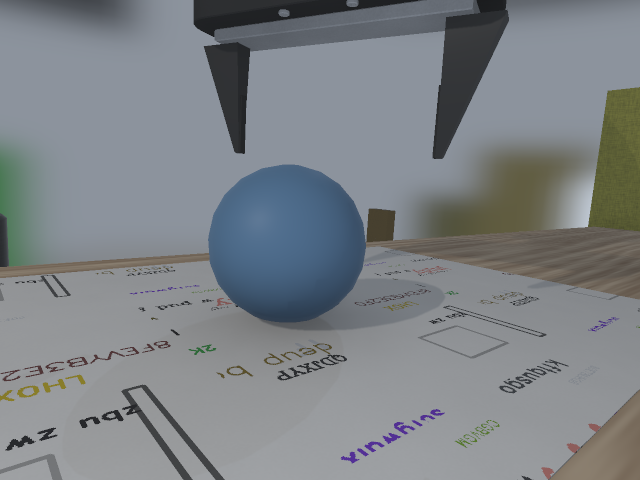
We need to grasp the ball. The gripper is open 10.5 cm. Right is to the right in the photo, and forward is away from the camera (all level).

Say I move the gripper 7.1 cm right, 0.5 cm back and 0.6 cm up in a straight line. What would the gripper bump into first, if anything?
Nothing
